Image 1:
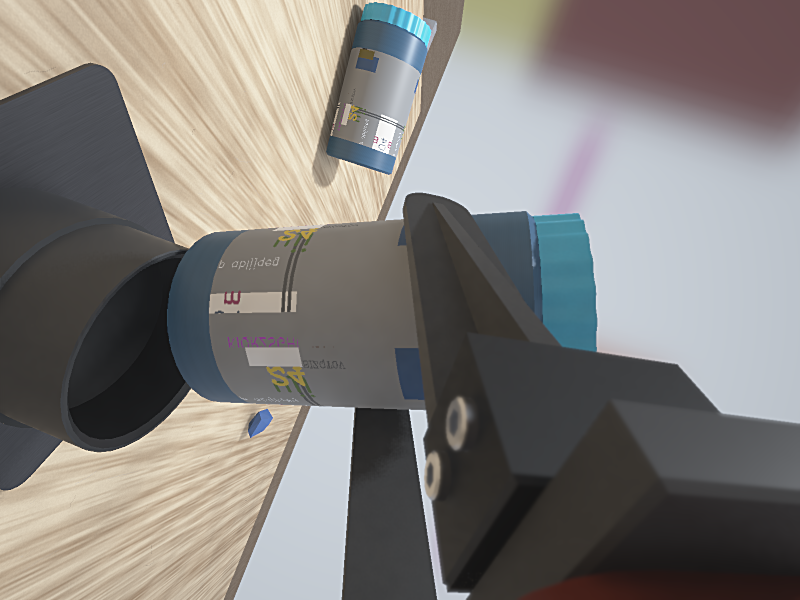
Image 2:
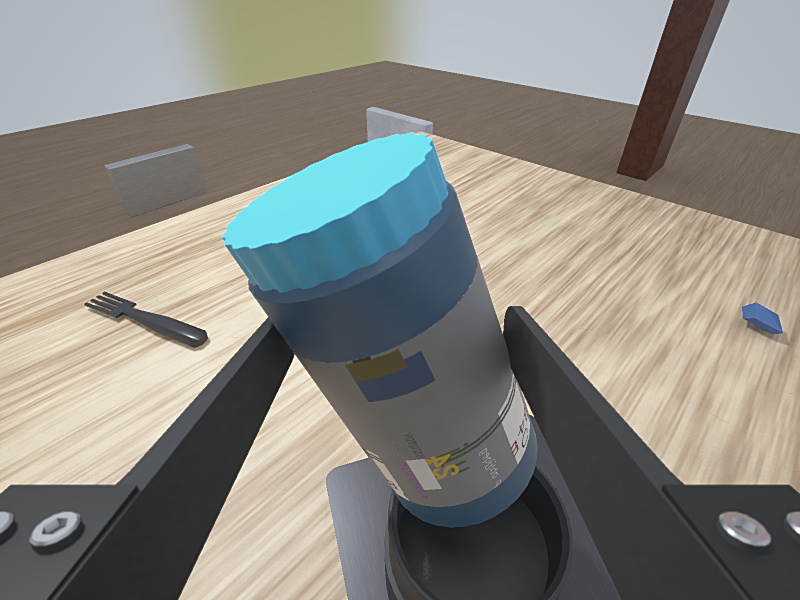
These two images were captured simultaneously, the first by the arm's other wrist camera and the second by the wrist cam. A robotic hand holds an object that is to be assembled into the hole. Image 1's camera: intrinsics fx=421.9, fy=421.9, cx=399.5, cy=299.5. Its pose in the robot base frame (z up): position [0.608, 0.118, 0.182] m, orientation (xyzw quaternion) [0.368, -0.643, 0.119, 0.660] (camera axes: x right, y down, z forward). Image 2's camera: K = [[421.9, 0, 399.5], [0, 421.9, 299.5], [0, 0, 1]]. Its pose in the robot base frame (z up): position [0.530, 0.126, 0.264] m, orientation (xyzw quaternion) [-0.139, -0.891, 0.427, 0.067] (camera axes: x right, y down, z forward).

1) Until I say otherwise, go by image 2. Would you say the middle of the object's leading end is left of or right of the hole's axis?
Left
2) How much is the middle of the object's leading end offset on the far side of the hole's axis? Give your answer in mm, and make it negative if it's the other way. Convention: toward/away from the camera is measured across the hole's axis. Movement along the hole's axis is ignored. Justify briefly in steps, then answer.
Image 2: leading end at (460,452), hole at (478,515)
Image 1: leading end at (226,316), hole at (160,349)
Let g be the gap along the axis, d the offset away from image 2's camera, and s the offset to the right in image 2
s ≈ -11.4 mm
In image 2 it looks 19.6 mm out along the axis: 0.43 g + 0.9 d + 0.06 s = 19.6
In image 1 it looks 13.7 mm out along the axis: 0.86 g + 0.44 d + 0.27 s = 13.7
Solving: g = 10.6 mm, d = 17.5 mm
So: +17.5
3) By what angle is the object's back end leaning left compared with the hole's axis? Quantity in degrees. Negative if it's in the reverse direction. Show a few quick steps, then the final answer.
Leading end at (460,452)
50 mm back along its center line: (418,367)
If it were straight, that would be at (474,368)
The difference has a component of 55.6 px left
At about 3.01 px/mm, that's 55.6 / 3.01 = 18.5 mm
Its back end leans asin(18.5 / 50) = 22° that way, so its leading end points right
So: +22
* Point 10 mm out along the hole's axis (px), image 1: (187,359)
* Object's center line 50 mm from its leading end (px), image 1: (357,314)
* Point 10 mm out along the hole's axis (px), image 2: (481,503)
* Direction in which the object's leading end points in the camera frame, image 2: [0.37, 0.77, 0.53]
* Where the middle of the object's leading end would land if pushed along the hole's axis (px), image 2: (458,466)
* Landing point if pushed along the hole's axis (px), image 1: (200,306)
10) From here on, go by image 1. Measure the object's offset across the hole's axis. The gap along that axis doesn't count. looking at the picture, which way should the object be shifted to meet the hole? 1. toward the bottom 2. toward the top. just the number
1
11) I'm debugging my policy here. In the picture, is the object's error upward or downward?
Upward
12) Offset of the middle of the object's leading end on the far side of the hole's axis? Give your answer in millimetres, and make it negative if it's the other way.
+10.1
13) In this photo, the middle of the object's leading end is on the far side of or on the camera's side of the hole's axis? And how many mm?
Far side, 10.1 mm
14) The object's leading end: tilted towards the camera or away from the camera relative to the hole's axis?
Away
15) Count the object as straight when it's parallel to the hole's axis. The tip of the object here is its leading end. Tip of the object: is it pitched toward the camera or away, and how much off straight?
Away, 13°
